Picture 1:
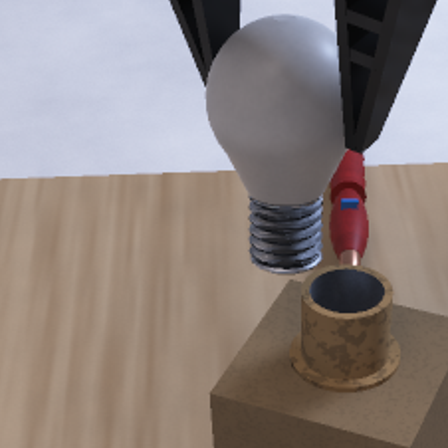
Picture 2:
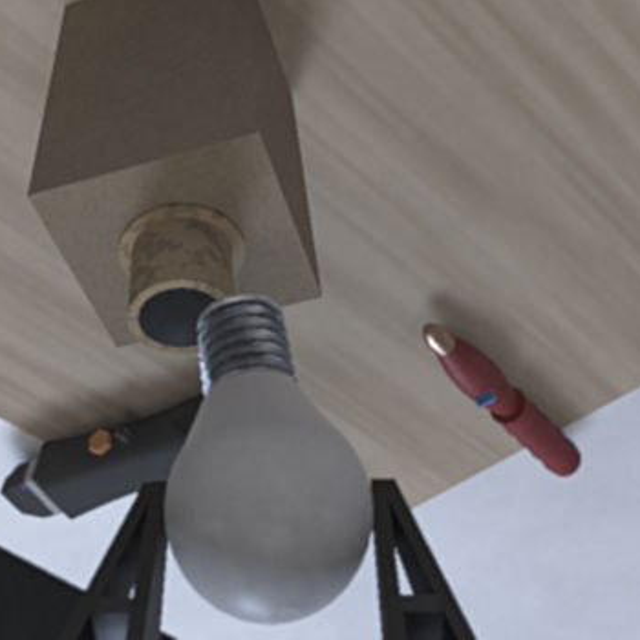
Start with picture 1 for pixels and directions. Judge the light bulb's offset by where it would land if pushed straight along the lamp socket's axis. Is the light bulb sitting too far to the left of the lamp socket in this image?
Yes
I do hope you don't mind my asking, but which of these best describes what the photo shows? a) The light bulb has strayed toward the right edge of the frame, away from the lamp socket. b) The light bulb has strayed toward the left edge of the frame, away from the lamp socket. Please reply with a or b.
b
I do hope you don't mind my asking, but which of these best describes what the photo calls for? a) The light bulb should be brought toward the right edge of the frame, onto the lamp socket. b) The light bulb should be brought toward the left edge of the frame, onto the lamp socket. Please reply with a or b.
a
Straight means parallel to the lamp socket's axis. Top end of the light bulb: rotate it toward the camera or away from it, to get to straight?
Toward
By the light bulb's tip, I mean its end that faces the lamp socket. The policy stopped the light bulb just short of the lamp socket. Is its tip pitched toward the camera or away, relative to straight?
Its tip is pitched toward the camera.
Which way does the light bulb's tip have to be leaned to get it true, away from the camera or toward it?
Away
